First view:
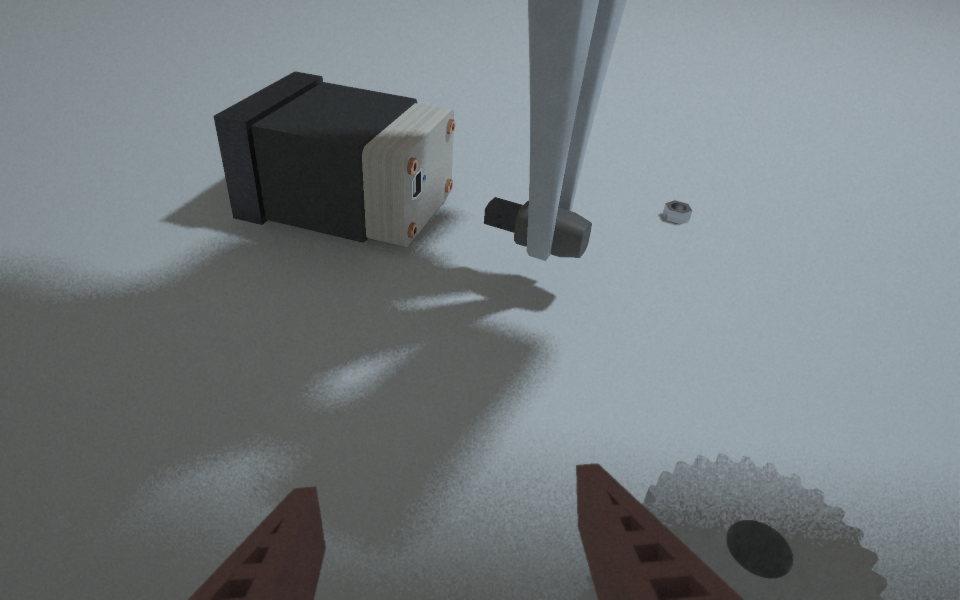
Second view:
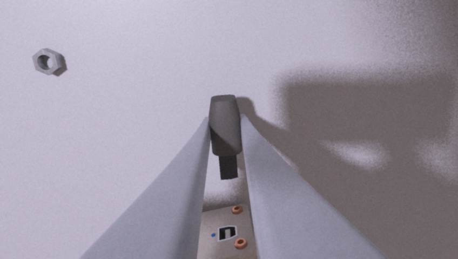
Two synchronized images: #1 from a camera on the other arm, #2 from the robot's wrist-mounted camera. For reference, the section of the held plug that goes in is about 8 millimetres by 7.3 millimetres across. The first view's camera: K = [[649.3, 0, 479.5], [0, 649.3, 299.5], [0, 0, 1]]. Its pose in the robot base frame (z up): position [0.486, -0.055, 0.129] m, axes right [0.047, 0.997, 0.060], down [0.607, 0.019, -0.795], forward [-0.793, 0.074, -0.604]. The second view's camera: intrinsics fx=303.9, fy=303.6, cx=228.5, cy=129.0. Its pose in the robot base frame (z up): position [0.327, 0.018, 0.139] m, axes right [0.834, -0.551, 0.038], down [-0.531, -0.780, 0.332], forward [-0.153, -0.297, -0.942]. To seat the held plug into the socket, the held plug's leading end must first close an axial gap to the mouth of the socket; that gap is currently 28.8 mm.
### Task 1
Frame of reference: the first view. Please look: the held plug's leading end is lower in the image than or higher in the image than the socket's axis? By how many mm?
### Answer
3.6 mm lower
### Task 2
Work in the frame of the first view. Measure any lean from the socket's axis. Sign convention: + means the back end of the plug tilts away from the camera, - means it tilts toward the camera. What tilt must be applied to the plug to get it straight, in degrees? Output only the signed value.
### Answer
+8
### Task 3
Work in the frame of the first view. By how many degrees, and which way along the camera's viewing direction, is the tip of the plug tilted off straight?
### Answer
8° away from the camera
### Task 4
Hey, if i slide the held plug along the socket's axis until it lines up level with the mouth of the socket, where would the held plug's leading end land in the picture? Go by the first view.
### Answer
(408, 194)
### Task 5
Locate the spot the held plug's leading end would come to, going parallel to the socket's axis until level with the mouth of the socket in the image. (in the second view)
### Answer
(243, 229)
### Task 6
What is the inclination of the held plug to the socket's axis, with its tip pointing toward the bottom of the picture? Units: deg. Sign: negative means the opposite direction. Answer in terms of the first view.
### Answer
-4
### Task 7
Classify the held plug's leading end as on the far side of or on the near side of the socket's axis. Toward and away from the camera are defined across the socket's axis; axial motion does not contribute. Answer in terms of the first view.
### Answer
near side
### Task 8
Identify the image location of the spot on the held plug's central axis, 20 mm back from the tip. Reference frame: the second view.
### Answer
(225, 131)
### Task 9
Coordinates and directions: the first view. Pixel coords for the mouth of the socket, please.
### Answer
(416, 185)
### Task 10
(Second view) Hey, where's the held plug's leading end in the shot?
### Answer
(229, 175)
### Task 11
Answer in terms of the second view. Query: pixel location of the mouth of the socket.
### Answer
(227, 232)
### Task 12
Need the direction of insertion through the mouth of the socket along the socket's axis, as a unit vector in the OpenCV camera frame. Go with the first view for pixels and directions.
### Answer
[-0.95, -0.23, 0.21]
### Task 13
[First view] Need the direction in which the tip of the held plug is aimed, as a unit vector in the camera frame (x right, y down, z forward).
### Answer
[-0.89, -0.31, 0.33]
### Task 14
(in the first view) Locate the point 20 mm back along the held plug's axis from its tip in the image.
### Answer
(544, 228)
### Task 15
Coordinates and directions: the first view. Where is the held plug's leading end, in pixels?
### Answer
(488, 211)
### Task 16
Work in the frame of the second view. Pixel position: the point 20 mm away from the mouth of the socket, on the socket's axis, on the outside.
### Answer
(217, 195)
